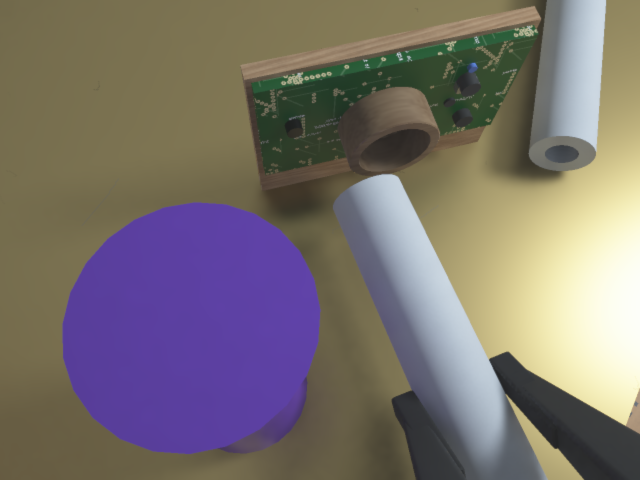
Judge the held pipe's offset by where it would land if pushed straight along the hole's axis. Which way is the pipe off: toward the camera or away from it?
Away from the camera, 6 mm.
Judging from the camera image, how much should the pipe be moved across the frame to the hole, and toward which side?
16 mm toward the right
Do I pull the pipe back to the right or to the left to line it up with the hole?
right
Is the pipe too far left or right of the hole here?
left
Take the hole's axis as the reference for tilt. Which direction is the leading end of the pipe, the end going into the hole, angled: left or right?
left
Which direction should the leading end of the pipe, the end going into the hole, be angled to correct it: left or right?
right
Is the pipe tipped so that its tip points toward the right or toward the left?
Its tip points toward the left.
